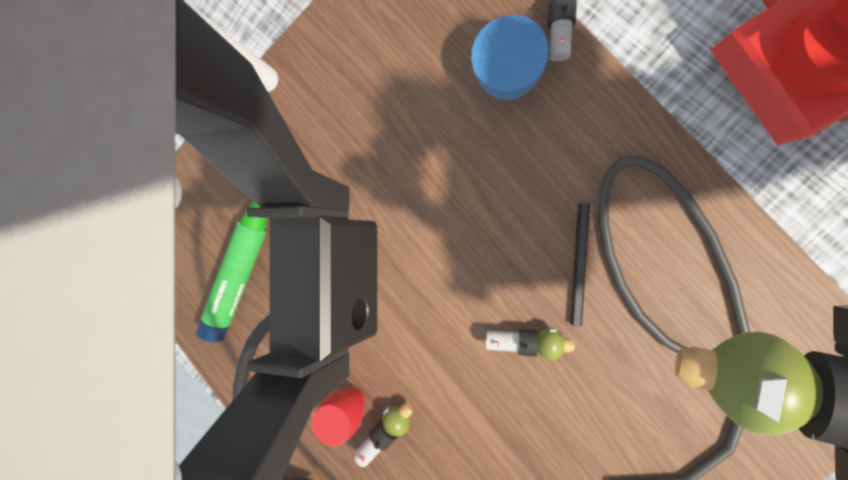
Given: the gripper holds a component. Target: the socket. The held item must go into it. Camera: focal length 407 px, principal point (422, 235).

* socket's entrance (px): (360, 314)

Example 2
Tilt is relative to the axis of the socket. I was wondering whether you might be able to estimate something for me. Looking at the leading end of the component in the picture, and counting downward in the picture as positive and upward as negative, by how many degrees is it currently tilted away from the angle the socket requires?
-8°

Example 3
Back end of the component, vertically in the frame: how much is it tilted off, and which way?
8°, down
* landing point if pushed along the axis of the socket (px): (358, 330)
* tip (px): (678, 362)
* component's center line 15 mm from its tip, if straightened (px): (778, 372)
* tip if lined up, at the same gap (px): (677, 340)
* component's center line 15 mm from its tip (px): (778, 386)

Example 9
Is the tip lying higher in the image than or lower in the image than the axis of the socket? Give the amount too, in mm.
lower, 4 mm
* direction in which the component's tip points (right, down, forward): [-0.91, -0.15, 0.39]
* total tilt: 9°
